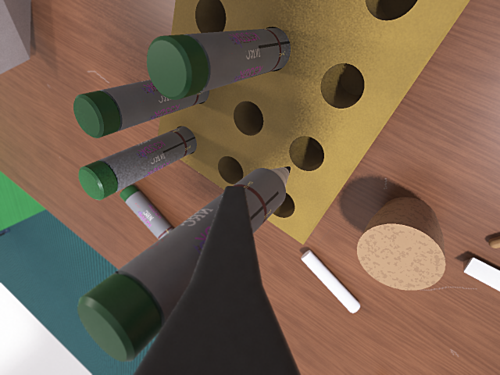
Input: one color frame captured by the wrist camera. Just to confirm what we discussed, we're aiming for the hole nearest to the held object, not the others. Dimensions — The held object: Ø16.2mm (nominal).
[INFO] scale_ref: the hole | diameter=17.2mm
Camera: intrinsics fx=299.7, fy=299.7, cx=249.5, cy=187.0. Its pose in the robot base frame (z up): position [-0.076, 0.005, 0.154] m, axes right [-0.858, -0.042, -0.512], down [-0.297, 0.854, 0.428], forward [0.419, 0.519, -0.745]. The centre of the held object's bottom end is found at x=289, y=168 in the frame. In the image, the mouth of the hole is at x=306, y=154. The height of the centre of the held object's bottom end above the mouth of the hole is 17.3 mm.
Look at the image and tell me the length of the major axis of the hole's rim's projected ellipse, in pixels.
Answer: 37 px
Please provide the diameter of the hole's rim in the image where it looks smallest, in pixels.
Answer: 33 px
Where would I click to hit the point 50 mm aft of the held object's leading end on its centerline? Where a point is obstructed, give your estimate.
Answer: x=219, y=229
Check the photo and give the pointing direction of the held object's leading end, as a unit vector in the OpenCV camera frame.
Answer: [0.51, -0.41, 0.76]
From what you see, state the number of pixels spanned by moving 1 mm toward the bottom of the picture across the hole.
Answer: 2.0
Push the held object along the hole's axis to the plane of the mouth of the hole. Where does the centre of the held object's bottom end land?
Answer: x=304, y=154
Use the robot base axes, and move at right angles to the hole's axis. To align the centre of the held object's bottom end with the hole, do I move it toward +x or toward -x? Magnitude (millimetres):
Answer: -x, 0.8 mm
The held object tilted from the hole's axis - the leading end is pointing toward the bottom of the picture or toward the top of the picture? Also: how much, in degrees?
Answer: Down, 1 degree
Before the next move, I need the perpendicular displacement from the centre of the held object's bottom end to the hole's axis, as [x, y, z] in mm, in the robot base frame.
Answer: [-0.8, -0.2, 0.0]
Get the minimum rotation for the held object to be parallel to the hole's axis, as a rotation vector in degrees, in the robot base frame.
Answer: [-1, 0, 0]
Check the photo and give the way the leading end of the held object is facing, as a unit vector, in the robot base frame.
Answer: [0.00, 0.02, -1.00]
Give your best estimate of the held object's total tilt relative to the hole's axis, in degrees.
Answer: 1 degree
